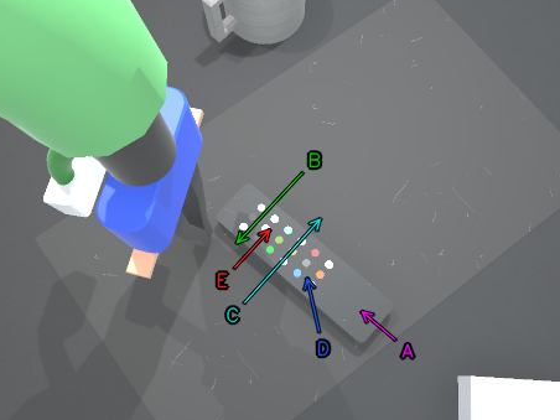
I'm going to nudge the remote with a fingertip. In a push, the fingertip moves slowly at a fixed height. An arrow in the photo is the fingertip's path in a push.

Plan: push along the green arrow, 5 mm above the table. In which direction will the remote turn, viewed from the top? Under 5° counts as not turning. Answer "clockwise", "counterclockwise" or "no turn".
counterclockwise
